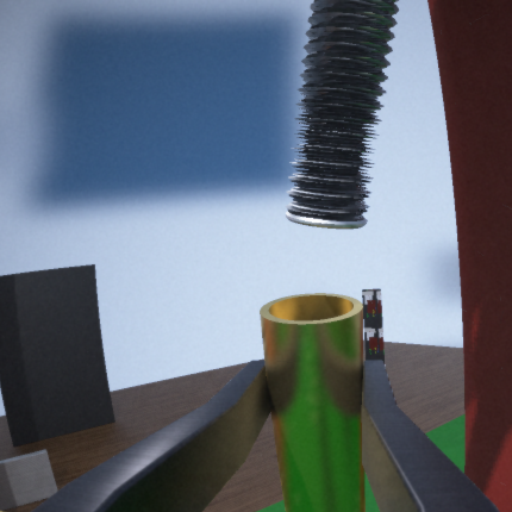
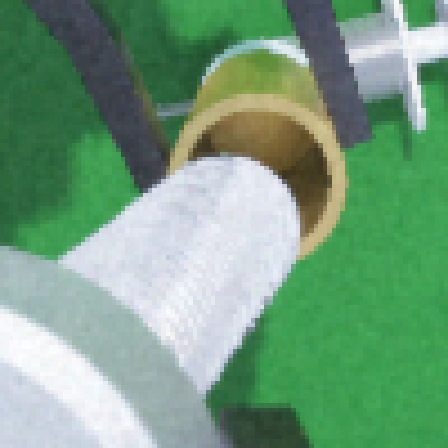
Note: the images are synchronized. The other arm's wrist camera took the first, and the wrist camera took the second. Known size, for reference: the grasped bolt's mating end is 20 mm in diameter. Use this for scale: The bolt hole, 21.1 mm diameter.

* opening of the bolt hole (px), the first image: (311, 306)
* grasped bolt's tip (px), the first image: (325, 221)
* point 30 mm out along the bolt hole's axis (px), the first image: (306, 184)
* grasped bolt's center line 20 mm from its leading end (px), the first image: (335, 137)
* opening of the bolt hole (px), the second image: (257, 182)
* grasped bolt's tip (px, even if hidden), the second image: (228, 226)
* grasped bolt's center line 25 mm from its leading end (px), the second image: (190, 267)
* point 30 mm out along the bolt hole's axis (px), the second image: (254, 221)
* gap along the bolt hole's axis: 21.0 mm
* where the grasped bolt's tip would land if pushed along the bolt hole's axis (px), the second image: (232, 199)
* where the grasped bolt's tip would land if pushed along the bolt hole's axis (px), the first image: (328, 305)
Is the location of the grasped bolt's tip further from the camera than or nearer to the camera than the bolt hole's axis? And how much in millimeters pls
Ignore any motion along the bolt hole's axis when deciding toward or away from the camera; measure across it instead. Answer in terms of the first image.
0.5 mm further
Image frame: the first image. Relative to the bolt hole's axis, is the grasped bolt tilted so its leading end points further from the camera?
yes
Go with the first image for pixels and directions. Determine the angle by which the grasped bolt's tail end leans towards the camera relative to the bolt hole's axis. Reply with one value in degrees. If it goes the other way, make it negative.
4
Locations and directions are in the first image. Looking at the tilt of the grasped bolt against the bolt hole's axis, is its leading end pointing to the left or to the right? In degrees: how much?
7° left
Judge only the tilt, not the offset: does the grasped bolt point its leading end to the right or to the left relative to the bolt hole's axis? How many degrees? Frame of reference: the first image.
7° left
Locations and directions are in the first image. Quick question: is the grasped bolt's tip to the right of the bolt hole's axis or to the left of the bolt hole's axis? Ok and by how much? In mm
4.3 mm right
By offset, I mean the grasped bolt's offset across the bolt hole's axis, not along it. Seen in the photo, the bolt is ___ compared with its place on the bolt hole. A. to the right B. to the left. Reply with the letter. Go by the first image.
A
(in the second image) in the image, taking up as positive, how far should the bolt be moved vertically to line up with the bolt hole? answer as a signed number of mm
+2.5 mm
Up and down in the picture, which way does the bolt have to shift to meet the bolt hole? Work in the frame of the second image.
Up
